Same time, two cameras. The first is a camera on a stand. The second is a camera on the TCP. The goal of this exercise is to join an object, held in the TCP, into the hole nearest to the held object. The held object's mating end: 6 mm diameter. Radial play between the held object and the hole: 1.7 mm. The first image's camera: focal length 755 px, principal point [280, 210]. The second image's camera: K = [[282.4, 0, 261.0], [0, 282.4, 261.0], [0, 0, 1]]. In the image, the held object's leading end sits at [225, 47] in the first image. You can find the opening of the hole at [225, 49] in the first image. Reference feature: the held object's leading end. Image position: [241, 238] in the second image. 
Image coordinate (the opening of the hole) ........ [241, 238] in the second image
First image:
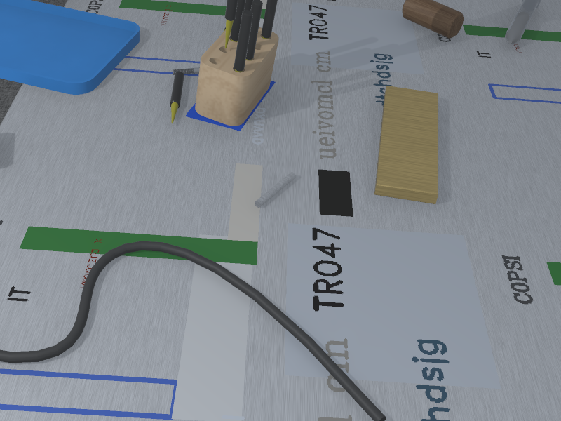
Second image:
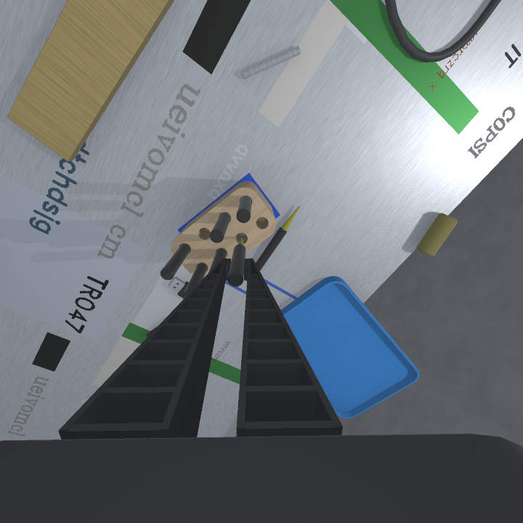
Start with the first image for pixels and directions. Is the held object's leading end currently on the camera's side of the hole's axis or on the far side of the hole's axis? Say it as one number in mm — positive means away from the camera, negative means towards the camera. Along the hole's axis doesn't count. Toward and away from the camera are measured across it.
-0.7

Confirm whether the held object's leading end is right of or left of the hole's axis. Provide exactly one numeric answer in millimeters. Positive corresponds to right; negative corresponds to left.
0.2
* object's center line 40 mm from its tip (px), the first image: [232, 1]
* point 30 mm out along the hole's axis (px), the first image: [230, 15]
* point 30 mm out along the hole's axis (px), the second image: [239, 251]
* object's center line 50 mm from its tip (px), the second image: [237, 262]
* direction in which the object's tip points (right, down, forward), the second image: [-0.02, -0.36, 0.93]
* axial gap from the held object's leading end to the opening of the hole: 2.2 mm
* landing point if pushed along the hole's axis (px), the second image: [241, 237]
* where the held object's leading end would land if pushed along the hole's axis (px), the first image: [225, 50]
